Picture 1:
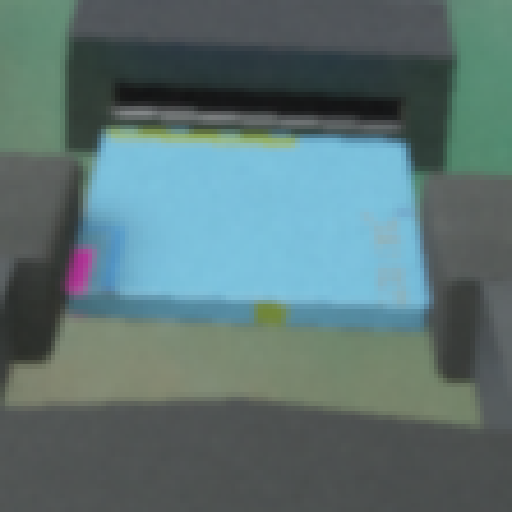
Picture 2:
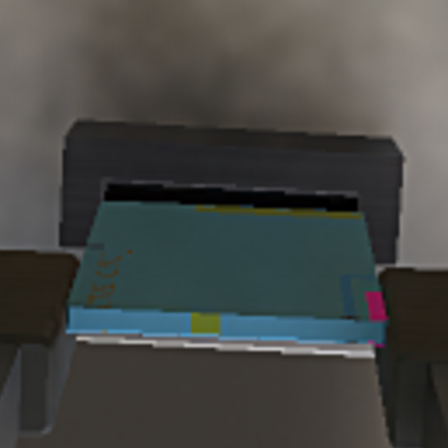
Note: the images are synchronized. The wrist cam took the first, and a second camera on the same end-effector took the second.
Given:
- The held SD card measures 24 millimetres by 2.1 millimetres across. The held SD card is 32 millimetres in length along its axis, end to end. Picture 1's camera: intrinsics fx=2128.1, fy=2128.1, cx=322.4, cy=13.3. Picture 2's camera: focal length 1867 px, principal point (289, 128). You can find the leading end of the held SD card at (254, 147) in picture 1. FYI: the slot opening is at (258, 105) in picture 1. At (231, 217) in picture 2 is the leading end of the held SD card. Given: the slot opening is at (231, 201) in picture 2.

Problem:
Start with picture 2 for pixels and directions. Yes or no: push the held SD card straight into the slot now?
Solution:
No. Tilt the held SD card's back end 5° toward the top of the picture, pivoting on its leading end. Then slide it straight in.
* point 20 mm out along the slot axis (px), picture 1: (252, 211)
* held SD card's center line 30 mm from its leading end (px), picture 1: (247, 299)
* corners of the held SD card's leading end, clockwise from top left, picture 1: (106, 127), (403, 141), (402, 166), (105, 152)
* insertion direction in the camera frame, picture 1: [-0.01, -0.36, 0.93]
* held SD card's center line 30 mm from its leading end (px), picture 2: (226, 317)
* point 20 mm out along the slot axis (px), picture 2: (229, 240)
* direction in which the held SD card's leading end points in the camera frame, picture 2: [-0.02, -0.21, 0.98]
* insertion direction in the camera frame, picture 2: [-0.03, -0.12, 0.99]
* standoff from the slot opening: 8.4 mm
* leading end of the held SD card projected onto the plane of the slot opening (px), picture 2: (232, 202)
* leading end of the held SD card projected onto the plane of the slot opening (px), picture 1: (257, 105)
